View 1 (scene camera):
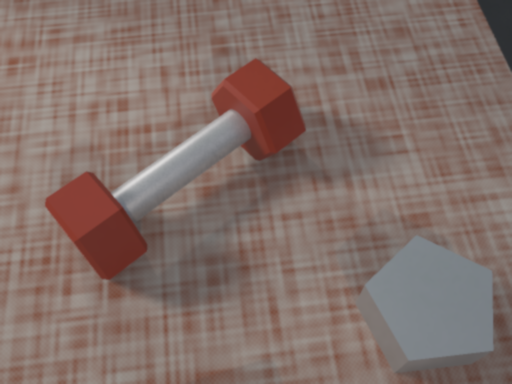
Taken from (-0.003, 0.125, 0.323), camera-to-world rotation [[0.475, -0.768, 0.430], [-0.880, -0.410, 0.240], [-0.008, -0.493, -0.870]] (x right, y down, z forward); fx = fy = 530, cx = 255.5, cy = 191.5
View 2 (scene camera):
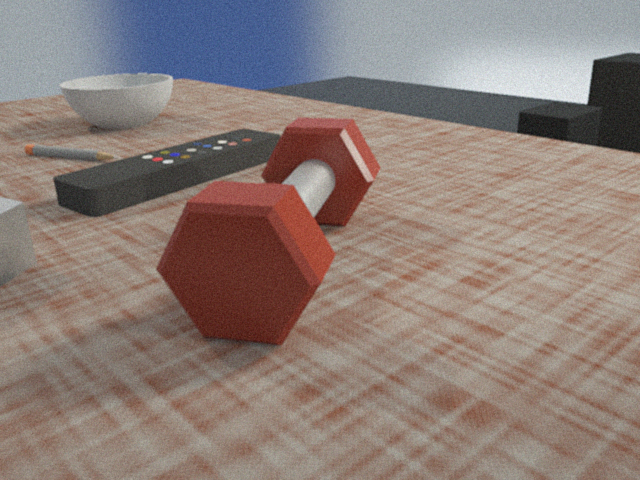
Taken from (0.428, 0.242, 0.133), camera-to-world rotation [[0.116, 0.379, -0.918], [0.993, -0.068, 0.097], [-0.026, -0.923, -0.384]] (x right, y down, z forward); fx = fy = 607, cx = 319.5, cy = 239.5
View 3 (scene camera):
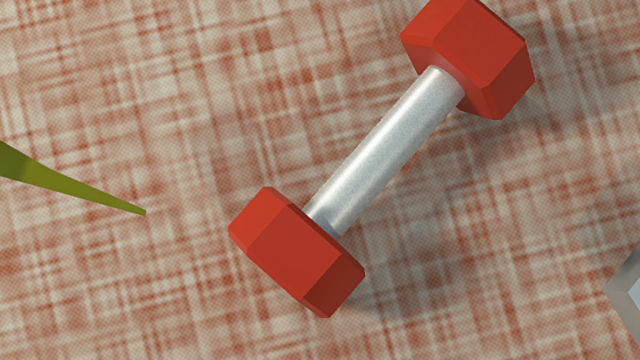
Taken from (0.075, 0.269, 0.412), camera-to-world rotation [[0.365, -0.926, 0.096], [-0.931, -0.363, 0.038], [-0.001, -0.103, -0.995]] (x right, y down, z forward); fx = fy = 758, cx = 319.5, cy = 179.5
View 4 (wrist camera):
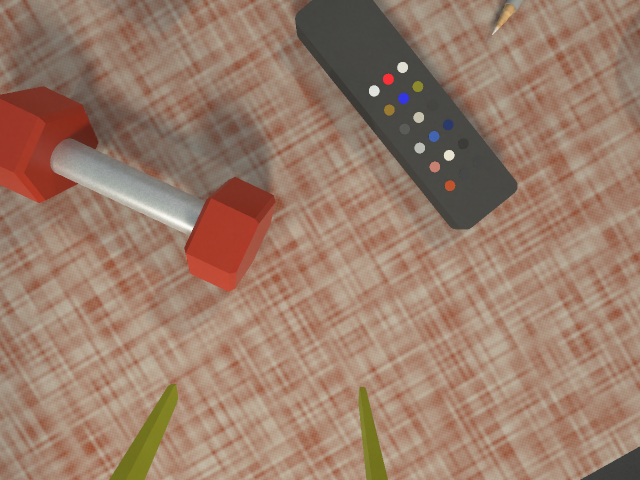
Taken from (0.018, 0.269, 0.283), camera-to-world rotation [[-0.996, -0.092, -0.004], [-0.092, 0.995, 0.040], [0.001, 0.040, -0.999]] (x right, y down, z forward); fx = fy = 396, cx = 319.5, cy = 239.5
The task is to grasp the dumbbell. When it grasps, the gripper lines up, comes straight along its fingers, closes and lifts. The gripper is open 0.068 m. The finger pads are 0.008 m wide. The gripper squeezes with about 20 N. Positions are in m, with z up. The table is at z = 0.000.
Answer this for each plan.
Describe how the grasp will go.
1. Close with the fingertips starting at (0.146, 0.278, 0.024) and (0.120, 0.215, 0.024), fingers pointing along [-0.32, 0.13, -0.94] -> It's held firmly, and lifts cleanly.
